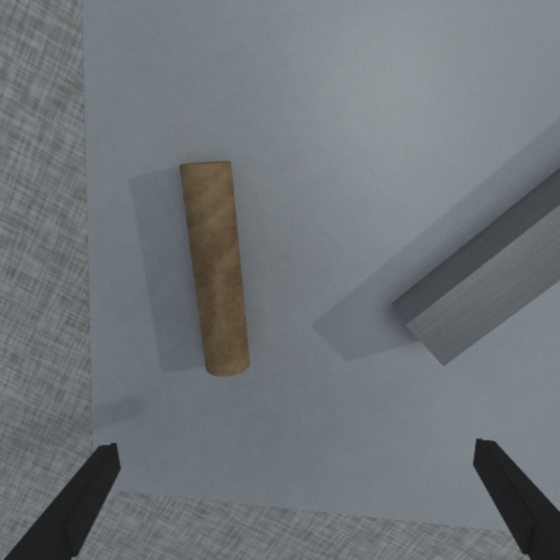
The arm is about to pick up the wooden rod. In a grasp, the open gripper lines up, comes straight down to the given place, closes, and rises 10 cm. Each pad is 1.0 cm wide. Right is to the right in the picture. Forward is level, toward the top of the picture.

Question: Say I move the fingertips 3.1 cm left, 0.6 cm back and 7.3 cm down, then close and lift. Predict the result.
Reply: It's held firmly, and lifts cleanly.

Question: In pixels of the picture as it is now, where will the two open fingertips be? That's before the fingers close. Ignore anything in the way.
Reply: [112, 356] and [338, 352]
